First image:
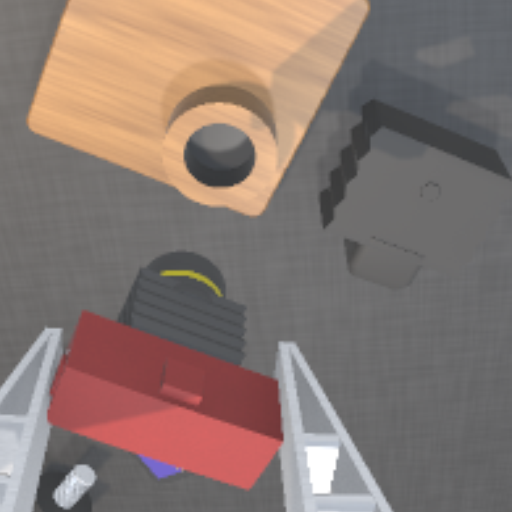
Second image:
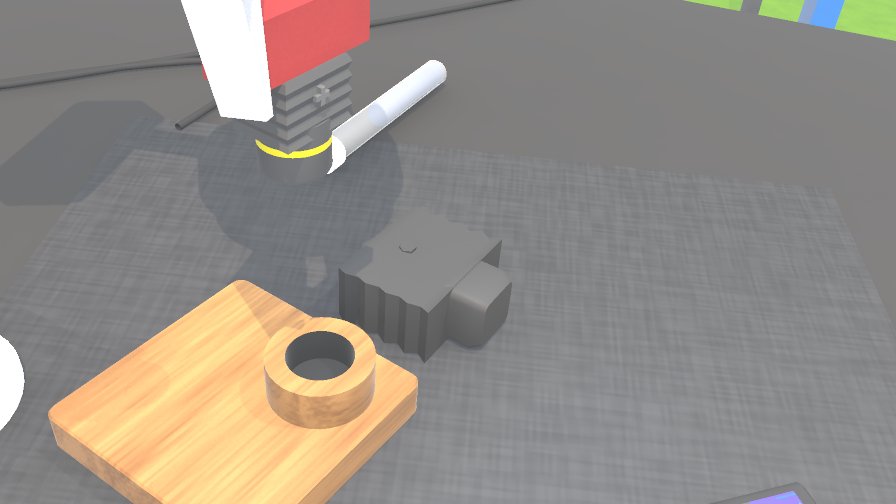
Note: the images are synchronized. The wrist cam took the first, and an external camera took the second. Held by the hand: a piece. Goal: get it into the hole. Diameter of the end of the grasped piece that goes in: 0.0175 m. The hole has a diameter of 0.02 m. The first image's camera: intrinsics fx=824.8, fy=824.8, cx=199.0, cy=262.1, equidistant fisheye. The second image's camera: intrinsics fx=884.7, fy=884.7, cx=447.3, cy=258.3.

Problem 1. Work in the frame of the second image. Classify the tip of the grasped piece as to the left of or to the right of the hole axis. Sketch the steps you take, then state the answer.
Tip at [295, 164], hole at [320, 355]
Gap along the axis ≈ 66.5 mm
Pushed straight in, it lands at [304, 363]
Its miss has a component of 16.3 px to the left
Scale that way ≈ 3.56 px/mm
Offset = 16.3 / 3.56 = 4.6 mm
=> Left

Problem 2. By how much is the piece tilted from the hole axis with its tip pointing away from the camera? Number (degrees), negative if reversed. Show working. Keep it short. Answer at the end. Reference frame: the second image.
If it were straight, the piece would be seen about 57° from end-on
It's seen about 57° from end-on
Its back end leans 57 - 57 = 0°
=> 0

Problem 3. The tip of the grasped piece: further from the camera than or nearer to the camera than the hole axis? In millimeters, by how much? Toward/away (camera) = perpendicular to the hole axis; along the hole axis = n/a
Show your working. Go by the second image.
The second image: tip at [295, 164], hole at [320, 355]
The first image: tip at [183, 285], hole at [219, 156]
Let g be the gap along the axis, d the offset away from the second image's camera, and s the offset to the right in the second image
s ≈ -4.6 mm
In the second image it looks 44.8 mm out along the axis: 0.71 g + 0.71 d + 0.01 s = 44.8
In the first image it looks -4.8 mm across the axis (right is positive): 0.91 d + 0.42 s = -4.8
Solving: g = 66.3 mm, d = -3.2 mm
=> 3.2 mm nearer
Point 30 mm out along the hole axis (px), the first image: [214, 210]
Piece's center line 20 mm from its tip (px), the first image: [174, 347]
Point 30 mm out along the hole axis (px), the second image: [317, 274]
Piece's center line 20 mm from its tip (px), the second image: [291, 88]
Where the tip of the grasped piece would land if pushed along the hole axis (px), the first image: [203, 145]
